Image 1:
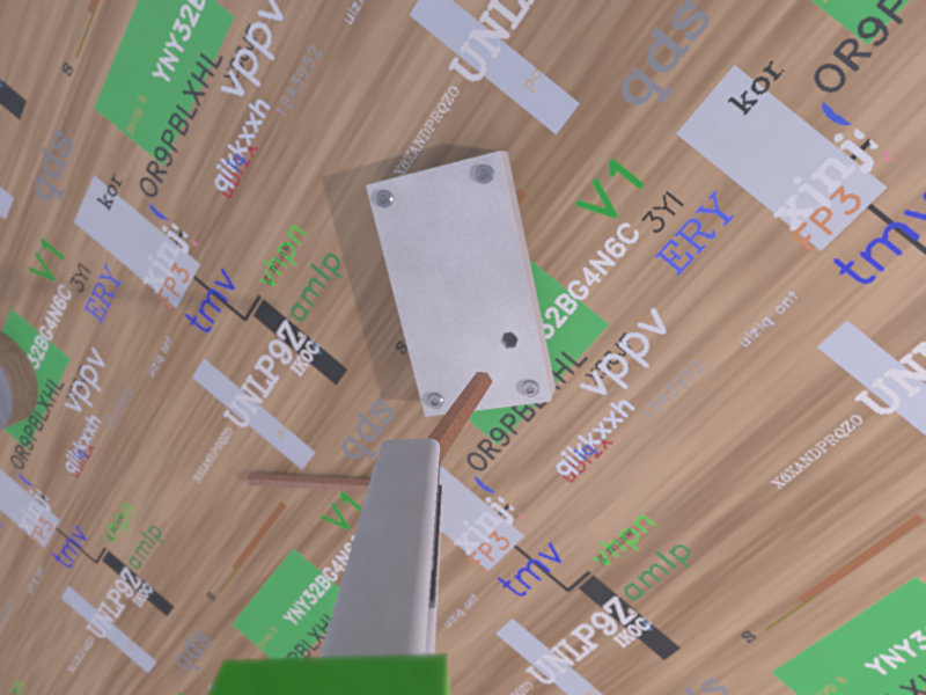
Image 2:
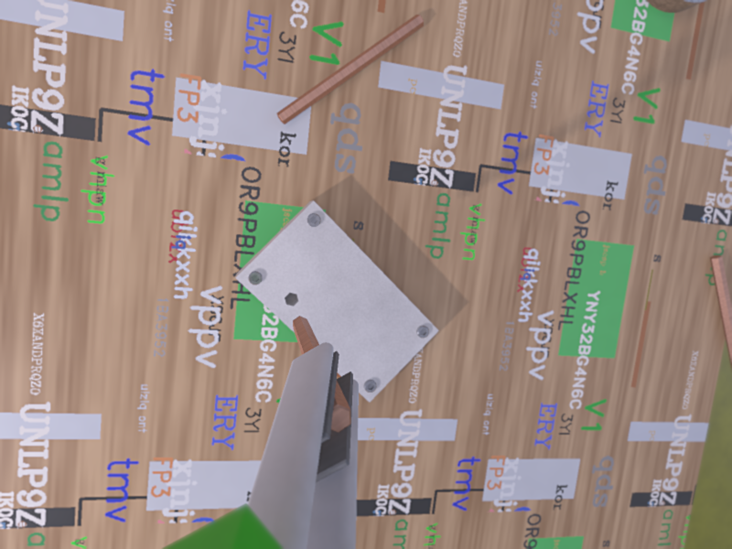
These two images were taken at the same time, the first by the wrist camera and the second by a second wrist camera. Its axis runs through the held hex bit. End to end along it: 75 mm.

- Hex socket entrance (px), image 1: [509, 340]
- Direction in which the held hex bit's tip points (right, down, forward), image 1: [0.26, -0.27, 0.93]
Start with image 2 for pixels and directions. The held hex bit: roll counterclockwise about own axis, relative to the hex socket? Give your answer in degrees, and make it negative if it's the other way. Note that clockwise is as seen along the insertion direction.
-11
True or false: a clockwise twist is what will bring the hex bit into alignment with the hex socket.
False
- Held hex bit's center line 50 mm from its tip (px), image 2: [320, 374]
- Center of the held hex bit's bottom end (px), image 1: [482, 380]
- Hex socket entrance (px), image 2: [291, 299]
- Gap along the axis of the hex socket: 40 mm
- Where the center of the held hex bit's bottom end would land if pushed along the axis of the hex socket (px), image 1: [510, 339]
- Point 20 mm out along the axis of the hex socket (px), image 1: [496, 359]
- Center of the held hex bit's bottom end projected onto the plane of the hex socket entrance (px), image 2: [291, 300]
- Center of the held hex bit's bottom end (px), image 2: [300, 323]
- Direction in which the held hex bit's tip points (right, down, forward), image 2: [-0.22, -0.13, 0.97]
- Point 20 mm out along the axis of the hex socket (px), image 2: [295, 309]
